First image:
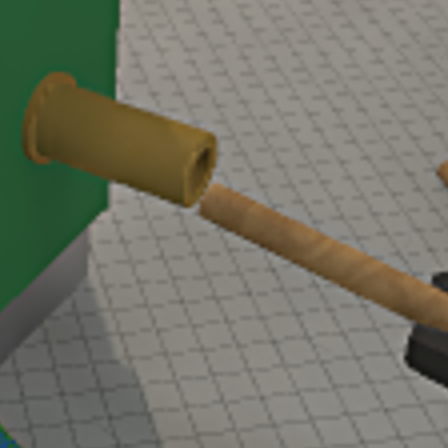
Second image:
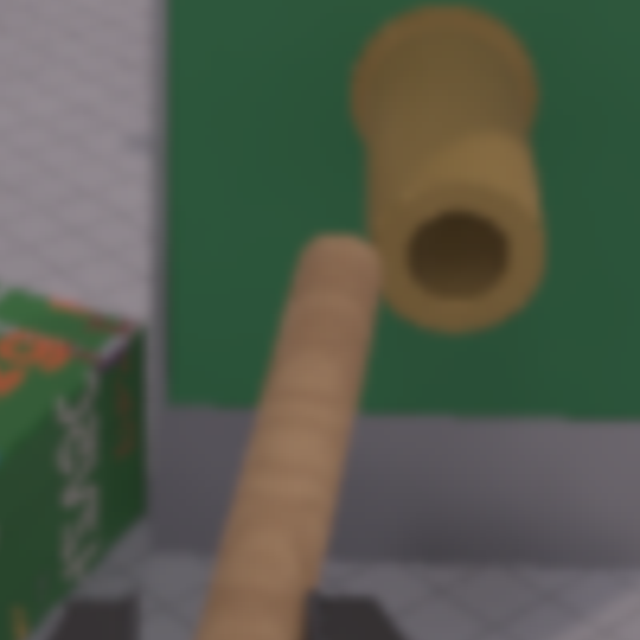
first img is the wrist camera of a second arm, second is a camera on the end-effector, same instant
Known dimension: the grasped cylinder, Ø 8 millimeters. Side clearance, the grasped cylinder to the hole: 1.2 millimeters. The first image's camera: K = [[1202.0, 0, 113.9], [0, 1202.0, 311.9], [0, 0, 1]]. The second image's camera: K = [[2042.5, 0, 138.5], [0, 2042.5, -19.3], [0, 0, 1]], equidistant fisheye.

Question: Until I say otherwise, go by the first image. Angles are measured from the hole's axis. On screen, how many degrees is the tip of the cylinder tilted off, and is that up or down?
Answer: 6°, up

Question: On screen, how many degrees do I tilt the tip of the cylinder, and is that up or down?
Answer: 6°, down

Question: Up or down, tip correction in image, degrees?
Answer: Down 6°

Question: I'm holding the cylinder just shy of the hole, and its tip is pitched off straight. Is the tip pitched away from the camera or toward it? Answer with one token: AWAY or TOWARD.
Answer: AWAY

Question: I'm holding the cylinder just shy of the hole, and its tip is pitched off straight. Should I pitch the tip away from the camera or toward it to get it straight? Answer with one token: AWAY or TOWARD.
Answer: TOWARD

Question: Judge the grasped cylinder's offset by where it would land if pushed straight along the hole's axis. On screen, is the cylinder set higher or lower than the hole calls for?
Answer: lower

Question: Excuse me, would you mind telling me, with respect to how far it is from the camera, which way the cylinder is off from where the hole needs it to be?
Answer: Too near the camera

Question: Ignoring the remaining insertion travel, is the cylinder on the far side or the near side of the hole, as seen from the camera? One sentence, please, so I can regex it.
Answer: It is on the near side.
